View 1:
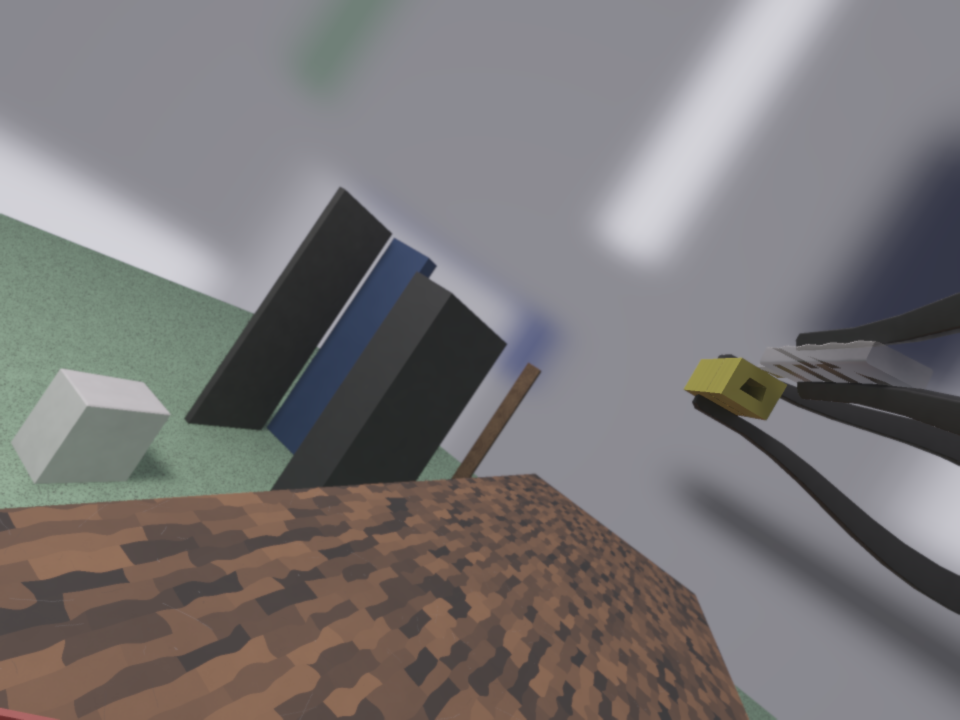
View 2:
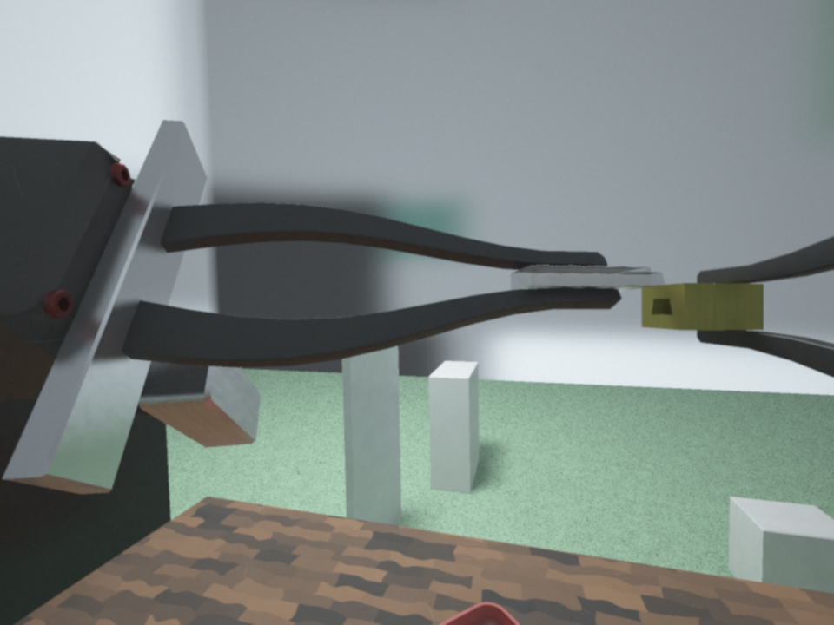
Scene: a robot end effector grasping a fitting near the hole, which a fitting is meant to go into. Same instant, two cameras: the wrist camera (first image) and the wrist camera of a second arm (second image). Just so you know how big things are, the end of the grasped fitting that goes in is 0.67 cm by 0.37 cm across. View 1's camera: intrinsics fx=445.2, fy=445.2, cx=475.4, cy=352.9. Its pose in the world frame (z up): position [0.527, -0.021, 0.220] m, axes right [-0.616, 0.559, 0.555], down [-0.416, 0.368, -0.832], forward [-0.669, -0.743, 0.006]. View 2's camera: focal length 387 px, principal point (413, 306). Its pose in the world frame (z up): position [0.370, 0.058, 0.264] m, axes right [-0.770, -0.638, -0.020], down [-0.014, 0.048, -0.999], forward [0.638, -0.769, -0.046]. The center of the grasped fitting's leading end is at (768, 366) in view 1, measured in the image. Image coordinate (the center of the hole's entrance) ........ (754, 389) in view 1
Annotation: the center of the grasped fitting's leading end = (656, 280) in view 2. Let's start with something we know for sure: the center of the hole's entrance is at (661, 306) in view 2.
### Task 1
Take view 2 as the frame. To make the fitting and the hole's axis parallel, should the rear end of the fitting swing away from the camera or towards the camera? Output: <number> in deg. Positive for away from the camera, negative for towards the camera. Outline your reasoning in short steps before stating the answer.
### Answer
Tip at (656, 280)
30 mm back along its center line: (554, 279)
If it were straight, that would be at (554, 279)
The difference has a component of 0.0 px towards the camera
At about 1.86 px/mm, that's 0.0 / 1.86 = 0.0 mm
Its rear end leans asin(0.0 / 30) = 0° that way
=> 0

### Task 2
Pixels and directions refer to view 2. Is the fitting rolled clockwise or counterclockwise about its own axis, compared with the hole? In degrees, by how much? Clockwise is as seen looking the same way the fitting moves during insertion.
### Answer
4° counterclockwise
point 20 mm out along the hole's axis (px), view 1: (805, 392)
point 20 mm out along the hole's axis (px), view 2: (594, 306)
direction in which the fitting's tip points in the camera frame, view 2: [0.99, 0.00, 0.13]
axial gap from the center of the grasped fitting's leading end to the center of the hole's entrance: 1.2 mm
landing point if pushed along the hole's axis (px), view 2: (660, 280)
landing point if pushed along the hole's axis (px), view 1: (765, 366)

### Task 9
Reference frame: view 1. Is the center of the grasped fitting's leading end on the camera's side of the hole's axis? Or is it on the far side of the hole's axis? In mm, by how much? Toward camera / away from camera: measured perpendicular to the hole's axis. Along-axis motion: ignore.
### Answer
3.3 mm to the far side

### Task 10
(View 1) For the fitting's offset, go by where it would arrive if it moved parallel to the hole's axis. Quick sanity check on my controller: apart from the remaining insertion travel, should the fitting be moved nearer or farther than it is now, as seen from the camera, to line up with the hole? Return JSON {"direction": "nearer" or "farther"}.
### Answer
{"direction": "nearer"}
